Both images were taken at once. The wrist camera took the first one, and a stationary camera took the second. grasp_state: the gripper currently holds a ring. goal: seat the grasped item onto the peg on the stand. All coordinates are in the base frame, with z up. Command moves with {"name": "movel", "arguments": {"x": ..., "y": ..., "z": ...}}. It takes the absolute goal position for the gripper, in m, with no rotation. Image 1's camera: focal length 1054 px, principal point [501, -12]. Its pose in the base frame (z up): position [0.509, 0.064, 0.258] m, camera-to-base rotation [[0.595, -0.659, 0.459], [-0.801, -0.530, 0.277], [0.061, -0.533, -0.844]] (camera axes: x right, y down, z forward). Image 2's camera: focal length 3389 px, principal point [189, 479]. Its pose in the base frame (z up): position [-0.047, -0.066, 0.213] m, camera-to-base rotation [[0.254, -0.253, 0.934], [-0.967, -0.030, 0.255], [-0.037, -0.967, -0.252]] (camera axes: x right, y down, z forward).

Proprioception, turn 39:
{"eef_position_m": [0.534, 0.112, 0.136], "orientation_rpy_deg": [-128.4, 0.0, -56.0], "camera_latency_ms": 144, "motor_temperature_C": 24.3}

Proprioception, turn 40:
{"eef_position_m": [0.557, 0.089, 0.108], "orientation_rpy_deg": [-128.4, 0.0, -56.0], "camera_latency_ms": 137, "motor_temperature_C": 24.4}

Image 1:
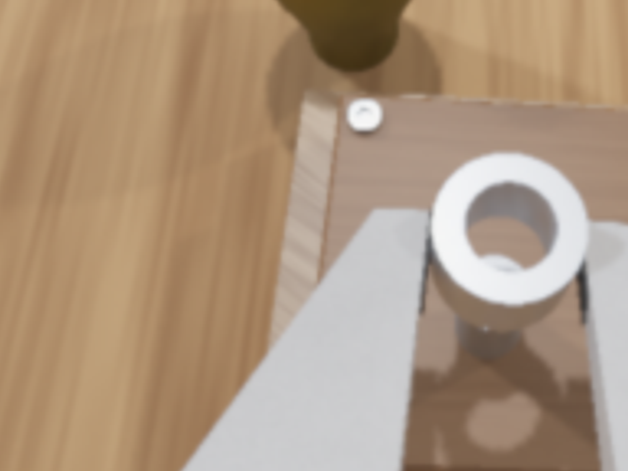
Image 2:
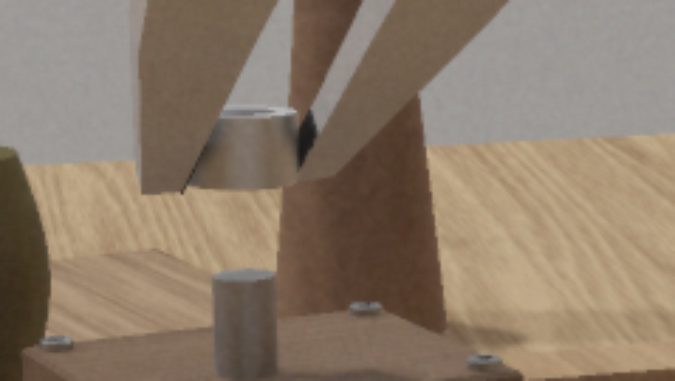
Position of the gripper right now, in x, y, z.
[0.557, 0.089, 0.108]
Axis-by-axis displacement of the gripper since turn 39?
[0.023, -0.023, -0.028]
